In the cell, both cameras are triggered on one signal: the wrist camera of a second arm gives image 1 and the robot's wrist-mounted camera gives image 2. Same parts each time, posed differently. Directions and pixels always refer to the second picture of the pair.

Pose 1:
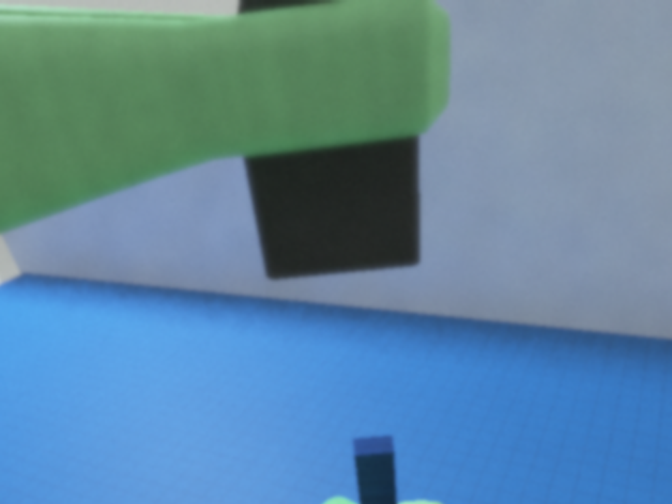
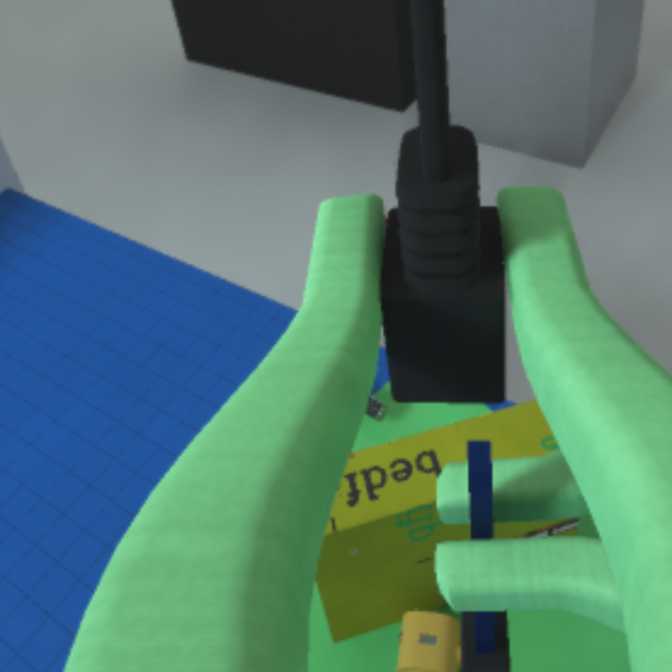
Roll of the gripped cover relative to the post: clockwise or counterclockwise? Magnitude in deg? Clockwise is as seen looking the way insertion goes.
1° clockwise

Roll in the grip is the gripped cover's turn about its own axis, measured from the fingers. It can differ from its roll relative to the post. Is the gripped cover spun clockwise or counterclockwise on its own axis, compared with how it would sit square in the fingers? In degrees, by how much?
3° clockwise

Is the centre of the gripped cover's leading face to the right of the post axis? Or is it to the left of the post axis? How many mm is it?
3.6 mm left

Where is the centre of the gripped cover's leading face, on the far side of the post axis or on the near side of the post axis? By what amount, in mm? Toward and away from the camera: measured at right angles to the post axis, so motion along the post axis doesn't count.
1.4 mm to the near side
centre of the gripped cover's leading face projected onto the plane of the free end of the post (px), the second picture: [455, 465]
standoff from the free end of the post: 24.4 mm

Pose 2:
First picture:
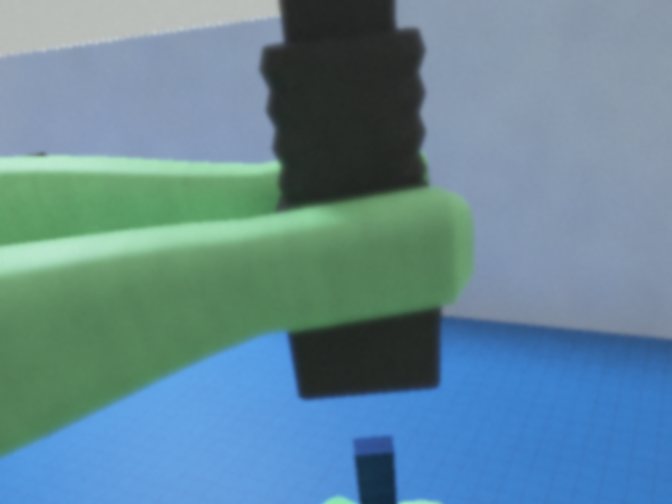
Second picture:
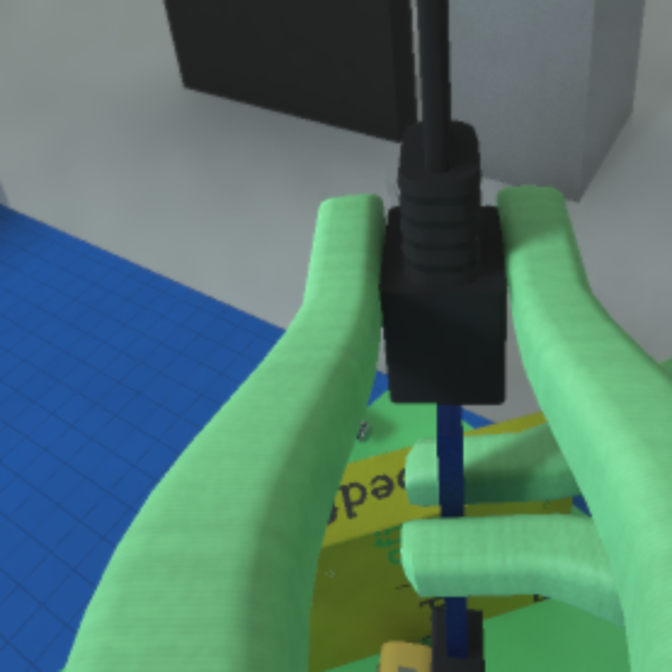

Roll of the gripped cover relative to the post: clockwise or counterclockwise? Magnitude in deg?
0°

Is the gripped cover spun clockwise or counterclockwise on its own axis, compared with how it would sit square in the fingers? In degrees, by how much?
3° clockwise

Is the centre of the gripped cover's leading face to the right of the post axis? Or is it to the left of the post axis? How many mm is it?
0.0 mm

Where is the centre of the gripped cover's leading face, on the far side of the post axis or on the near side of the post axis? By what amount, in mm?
0.0 mm
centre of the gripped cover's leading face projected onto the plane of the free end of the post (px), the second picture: [449, 419]
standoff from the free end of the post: 12.1 mm
